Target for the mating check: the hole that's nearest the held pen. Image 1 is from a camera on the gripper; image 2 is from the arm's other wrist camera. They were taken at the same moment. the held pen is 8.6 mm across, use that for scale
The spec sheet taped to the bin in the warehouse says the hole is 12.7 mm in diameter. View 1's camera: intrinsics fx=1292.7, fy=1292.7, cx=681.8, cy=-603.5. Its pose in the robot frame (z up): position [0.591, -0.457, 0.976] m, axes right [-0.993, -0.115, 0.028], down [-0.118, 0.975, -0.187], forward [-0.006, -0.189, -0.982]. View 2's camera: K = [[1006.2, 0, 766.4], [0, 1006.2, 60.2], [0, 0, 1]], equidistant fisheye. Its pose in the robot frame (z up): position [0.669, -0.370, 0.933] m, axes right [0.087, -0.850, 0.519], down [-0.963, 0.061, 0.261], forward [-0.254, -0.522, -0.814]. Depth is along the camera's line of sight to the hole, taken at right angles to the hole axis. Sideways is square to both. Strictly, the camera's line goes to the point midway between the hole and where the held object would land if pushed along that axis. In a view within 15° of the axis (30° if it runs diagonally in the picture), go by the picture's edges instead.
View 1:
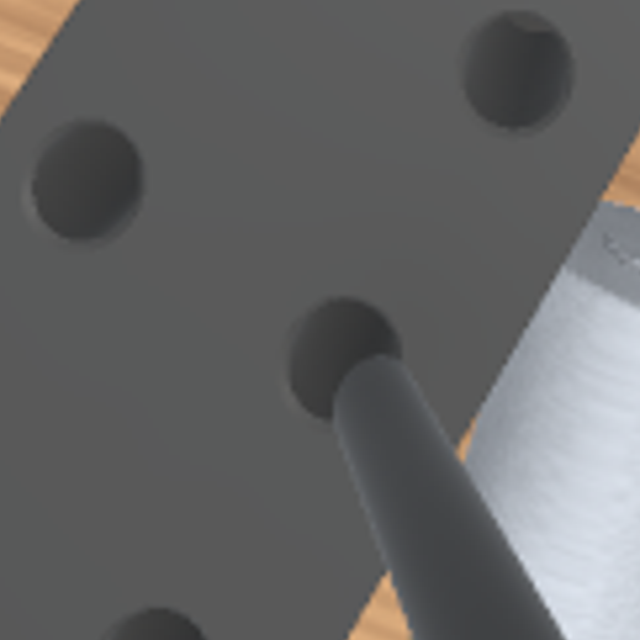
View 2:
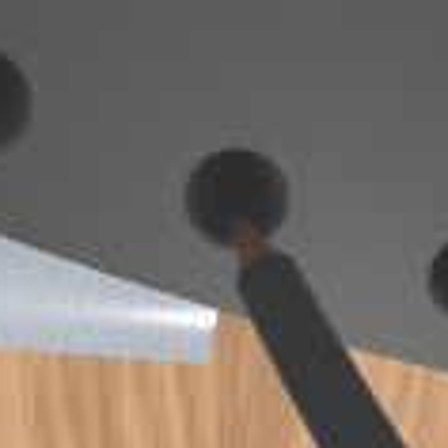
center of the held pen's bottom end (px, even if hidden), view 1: (358, 371)
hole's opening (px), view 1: (340, 364)
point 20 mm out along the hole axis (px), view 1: (293, 474)
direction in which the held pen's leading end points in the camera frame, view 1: [-0.35, 0.37, 0.86]
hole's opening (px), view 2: (236, 198)
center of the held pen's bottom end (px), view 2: (236, 216)
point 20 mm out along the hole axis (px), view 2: (246, 267)
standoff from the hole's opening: 0.3 mm
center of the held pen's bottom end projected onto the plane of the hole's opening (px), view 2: (235, 215)
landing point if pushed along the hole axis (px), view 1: (359, 369)
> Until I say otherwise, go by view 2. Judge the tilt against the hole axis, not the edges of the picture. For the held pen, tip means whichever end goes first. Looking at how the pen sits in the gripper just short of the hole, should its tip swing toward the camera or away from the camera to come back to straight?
Its tip should swing 18° away from the camera.
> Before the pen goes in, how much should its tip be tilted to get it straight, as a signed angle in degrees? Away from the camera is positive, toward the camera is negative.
+18°
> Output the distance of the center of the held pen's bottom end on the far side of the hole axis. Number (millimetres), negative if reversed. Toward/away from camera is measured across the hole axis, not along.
2.3
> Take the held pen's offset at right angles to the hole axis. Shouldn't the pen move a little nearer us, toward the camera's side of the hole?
Yes
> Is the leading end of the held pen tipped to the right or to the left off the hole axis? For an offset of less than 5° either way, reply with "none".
left
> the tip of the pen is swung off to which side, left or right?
left
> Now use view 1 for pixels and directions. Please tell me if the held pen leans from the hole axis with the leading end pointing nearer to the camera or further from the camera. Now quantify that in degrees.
further, 18°
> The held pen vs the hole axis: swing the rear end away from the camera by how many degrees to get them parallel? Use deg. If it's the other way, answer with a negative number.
18
